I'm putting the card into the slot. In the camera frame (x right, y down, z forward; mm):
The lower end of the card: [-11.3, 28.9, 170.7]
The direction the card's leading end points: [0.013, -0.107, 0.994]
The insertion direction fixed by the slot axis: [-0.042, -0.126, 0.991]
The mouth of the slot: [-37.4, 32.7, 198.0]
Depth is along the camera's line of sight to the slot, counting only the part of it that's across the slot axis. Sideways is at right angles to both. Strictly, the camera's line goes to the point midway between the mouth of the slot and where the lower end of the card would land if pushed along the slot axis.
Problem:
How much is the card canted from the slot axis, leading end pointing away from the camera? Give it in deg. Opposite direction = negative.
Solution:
0
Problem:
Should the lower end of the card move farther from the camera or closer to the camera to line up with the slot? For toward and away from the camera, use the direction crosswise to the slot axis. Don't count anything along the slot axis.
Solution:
farther
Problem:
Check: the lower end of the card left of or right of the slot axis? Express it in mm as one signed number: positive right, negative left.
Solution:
21.7
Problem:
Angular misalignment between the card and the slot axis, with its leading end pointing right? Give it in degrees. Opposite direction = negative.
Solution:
3
